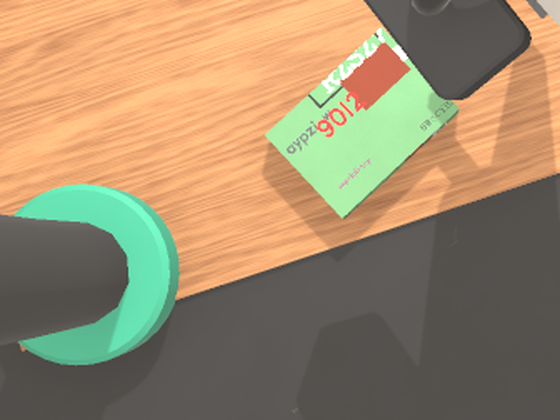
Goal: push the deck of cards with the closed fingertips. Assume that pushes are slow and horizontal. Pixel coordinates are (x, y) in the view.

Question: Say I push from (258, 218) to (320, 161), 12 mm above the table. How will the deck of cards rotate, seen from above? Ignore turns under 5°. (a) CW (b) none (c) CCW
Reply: b
